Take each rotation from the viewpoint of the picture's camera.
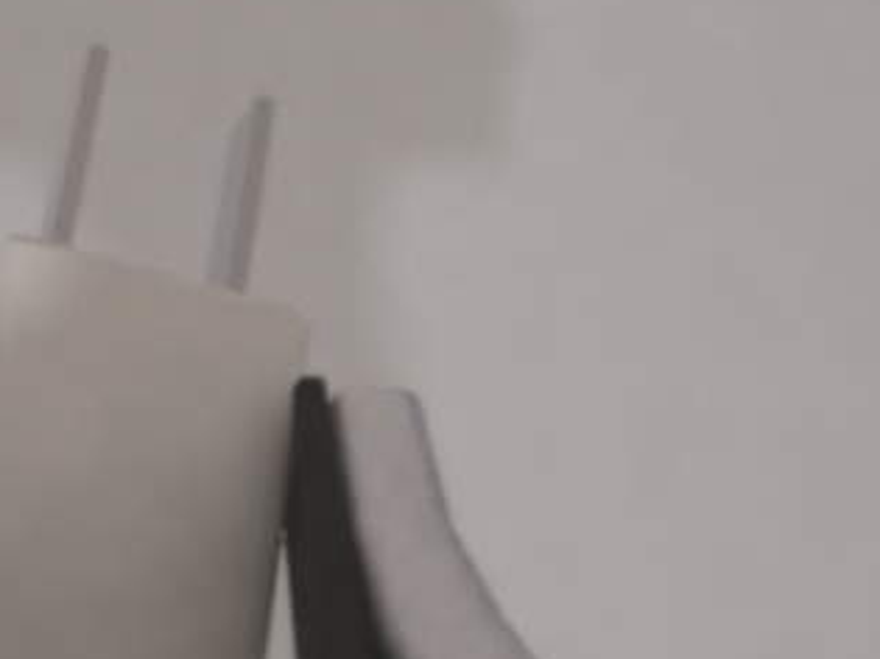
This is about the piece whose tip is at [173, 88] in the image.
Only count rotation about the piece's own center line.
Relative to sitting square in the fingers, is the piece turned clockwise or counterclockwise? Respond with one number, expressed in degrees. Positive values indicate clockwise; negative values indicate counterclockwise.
17
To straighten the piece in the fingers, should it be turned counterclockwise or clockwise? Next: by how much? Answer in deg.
counterclockwise, 17°
